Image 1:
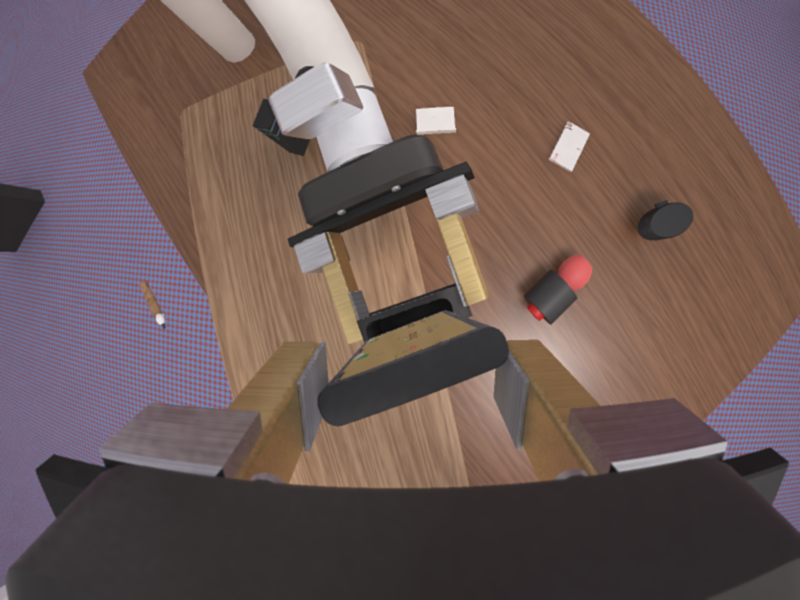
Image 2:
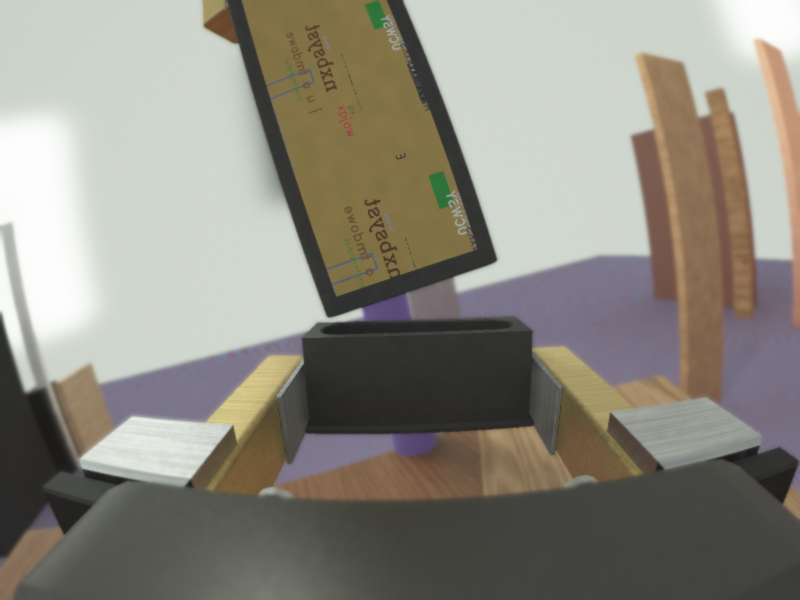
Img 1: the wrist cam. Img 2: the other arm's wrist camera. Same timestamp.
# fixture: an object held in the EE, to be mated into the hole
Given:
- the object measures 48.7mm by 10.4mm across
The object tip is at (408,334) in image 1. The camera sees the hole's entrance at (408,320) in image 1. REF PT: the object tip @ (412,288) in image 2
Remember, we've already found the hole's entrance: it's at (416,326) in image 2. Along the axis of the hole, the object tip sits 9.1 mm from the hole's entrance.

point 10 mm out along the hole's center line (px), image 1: (402,323)
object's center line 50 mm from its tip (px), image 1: (410,346)
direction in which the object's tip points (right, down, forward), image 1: [0.01, -0.01, 1.00]
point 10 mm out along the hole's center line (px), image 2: (415,288)
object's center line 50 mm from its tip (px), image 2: (352,114)
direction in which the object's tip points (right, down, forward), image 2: [0.32, 0.94, 0.15]
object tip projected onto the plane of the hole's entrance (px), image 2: (413,321)
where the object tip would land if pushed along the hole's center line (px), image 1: (413,331)
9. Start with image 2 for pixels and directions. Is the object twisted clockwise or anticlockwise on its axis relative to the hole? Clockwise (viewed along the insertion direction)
anticlockwise
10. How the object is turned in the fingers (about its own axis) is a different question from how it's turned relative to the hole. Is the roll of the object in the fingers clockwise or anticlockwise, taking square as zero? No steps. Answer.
anticlockwise
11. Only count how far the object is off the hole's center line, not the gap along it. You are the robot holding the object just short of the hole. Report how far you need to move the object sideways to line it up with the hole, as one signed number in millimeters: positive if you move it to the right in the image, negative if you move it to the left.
+1 mm
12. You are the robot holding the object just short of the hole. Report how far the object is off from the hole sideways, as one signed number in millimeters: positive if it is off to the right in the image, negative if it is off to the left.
-1 mm
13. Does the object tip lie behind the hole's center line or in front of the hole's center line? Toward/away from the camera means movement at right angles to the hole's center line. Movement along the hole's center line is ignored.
behind
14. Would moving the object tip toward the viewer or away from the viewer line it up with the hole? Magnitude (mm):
toward, 6 mm
